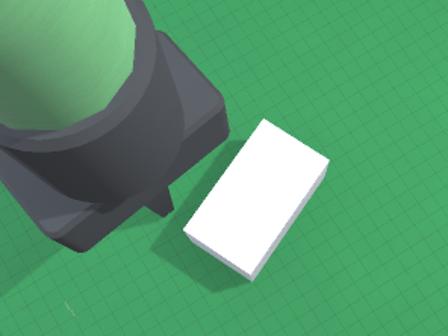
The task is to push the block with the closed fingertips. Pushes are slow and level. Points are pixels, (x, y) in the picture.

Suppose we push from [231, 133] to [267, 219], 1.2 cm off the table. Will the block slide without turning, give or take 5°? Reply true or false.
false
